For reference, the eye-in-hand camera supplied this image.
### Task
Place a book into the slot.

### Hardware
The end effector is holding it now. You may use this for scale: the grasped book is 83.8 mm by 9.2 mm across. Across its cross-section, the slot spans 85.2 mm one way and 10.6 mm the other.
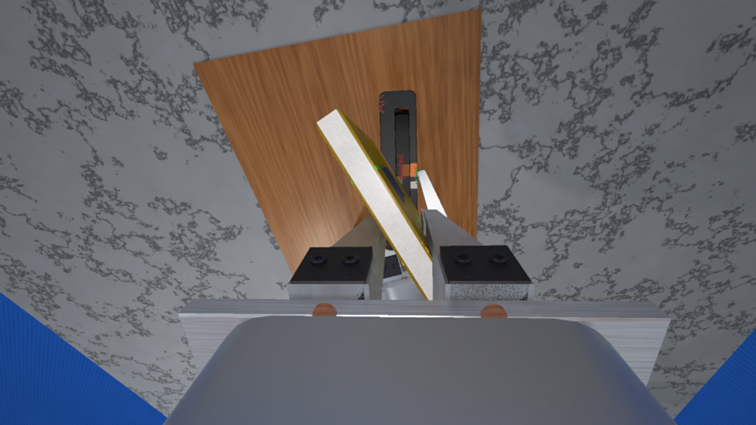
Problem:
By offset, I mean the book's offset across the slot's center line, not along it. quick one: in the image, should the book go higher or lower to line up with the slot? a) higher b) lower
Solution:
a
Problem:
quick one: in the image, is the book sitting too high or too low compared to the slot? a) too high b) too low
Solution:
b
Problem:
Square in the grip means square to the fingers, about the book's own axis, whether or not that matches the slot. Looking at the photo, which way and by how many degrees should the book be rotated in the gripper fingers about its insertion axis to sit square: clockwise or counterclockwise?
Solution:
clockwise, 30.5°
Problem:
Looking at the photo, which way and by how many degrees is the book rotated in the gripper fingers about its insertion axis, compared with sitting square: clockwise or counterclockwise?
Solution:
counterclockwise, 30.5°
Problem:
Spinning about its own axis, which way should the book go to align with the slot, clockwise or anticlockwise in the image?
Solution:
It should go clockwise.
